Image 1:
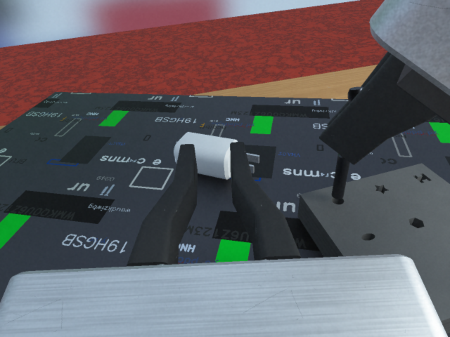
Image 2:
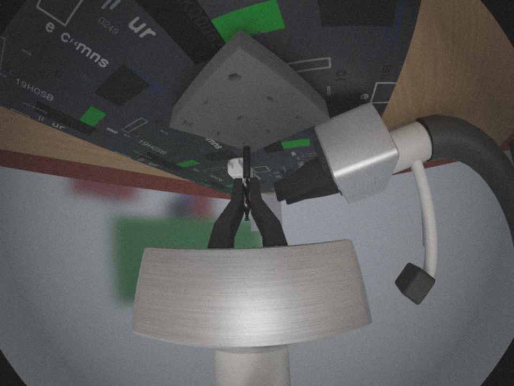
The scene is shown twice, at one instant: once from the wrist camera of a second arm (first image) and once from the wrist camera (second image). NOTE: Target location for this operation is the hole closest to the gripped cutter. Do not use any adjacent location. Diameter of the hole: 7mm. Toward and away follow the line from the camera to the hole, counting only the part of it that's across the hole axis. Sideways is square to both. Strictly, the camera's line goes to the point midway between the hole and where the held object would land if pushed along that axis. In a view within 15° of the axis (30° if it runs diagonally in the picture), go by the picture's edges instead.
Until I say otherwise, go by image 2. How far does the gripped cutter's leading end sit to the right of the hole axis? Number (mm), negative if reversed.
0.0
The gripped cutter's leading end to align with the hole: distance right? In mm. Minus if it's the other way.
0.0
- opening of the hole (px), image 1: (337, 200)
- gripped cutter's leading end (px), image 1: (337, 196)
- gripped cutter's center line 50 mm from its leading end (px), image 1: (350, 120)
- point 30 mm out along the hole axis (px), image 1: (346, 159)
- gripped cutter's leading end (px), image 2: (246, 146)
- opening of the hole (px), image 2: (246, 143)
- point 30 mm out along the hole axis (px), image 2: (247, 174)
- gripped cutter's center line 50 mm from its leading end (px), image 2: (246, 201)
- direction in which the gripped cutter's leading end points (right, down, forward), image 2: [-0.01, -0.99, 0.17]
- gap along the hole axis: 3.1 mm
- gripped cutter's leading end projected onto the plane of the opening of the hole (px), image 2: (246, 143)
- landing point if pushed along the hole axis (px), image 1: (336, 200)
